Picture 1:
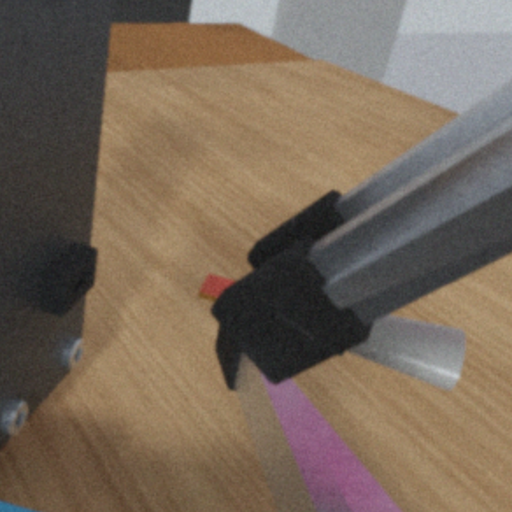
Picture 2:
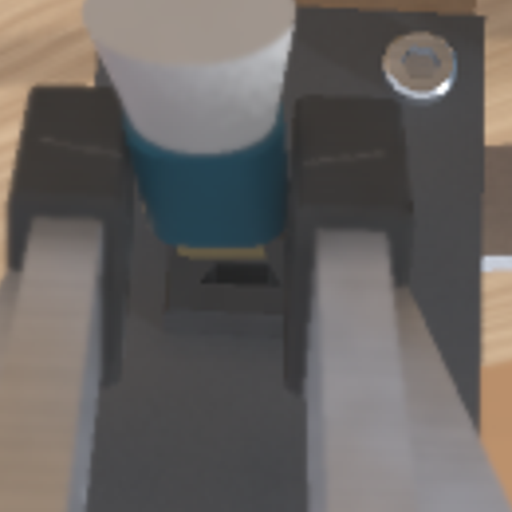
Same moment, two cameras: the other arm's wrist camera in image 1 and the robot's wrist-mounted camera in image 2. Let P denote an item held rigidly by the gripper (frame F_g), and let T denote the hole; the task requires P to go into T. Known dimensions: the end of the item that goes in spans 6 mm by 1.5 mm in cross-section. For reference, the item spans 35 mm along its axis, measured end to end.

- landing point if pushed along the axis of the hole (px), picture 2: (217, 329)
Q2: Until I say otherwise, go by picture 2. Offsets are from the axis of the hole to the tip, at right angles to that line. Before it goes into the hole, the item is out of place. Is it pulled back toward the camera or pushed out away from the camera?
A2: Pulled back
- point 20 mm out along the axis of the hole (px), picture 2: (250, 181)
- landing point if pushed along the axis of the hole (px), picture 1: (88, 252)
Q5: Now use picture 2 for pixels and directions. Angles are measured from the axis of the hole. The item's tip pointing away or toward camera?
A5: toward
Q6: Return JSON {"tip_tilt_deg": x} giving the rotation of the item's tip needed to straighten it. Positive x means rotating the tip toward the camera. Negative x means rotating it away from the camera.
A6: {"tip_tilt_deg": -2}
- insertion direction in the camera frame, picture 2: [0.01, 0.34, 0.94]
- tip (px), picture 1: (202, 286)
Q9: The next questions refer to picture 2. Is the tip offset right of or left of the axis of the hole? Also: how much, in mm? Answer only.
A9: 1.6 mm left
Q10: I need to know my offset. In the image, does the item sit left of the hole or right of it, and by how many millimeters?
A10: Left of it, 1.6 mm
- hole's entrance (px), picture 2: (241, 274)
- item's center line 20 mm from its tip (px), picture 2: (204, 124)
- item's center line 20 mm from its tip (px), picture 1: (341, 326)
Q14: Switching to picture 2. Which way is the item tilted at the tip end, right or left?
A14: Right
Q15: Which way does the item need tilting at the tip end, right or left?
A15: Left
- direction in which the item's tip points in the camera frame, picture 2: [0.09, 0.38, 0.92]
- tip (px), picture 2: (222, 247)
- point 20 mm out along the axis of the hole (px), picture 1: (200, 319)
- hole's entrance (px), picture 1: (81, 282)
